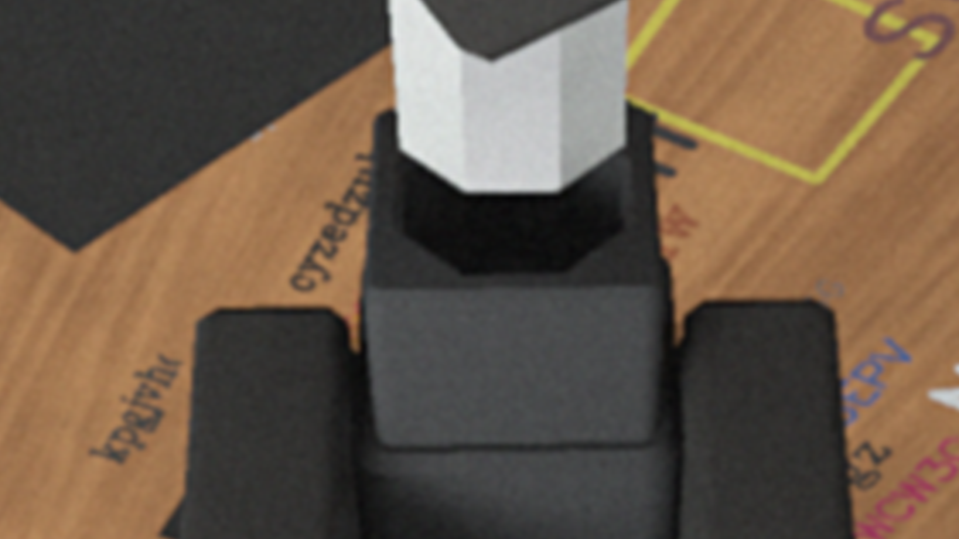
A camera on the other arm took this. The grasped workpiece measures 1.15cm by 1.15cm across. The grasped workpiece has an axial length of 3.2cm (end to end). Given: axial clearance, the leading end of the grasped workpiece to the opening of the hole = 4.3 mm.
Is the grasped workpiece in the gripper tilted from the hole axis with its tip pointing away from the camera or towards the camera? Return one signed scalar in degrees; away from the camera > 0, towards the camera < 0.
0
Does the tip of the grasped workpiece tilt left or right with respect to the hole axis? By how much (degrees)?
0°
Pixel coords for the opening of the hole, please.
(513, 193)
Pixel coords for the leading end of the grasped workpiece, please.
(512, 129)
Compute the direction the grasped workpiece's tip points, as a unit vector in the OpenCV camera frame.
[0.00, 0.69, 0.72]
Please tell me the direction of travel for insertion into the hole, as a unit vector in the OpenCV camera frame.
[0.00, 0.69, 0.72]
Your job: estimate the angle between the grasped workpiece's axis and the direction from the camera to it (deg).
50
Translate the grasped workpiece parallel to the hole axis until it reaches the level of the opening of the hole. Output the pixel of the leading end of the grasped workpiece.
(514, 191)
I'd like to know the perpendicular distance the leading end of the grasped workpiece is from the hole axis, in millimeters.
0
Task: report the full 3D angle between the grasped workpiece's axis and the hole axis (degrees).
0
